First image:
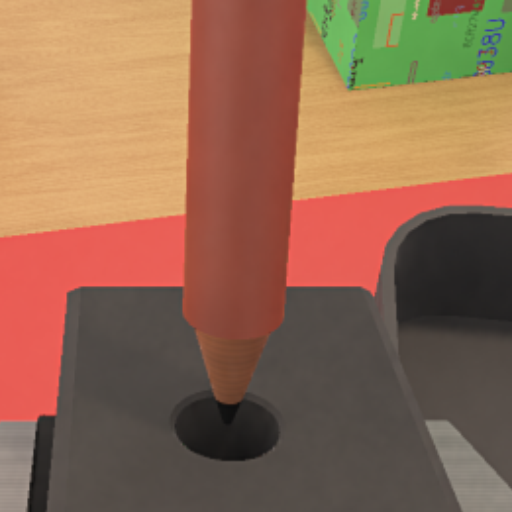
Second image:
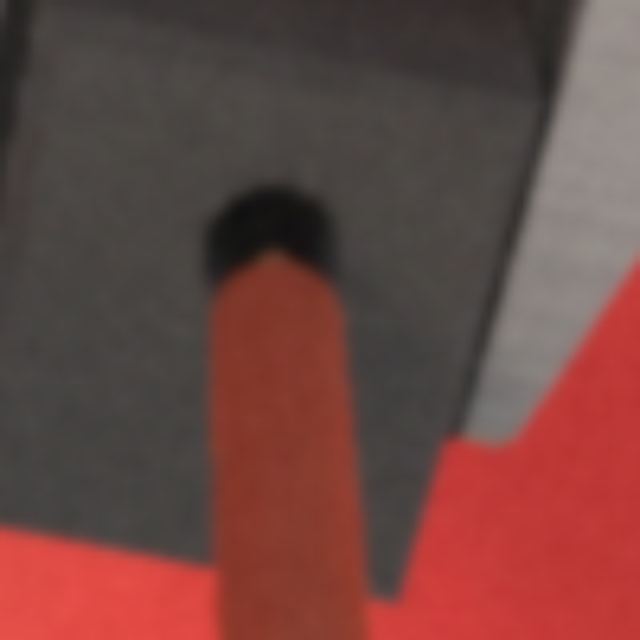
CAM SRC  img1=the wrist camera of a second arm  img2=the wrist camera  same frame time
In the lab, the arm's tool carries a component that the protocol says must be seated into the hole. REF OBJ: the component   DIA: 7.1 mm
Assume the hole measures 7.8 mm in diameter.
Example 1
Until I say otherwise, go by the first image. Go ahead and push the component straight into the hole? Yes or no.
Yes. It's lined up and straight, so push it straight in.
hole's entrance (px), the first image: (227, 423)
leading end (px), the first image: (227, 421)
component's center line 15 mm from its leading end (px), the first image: (236, 241)
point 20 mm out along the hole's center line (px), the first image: (239, 177)
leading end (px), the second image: (271, 254)
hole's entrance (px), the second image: (271, 253)
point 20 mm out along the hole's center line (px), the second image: (281, 407)
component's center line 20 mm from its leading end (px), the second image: (280, 408)
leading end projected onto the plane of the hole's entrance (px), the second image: (271, 253)
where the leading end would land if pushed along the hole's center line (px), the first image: (227, 423)
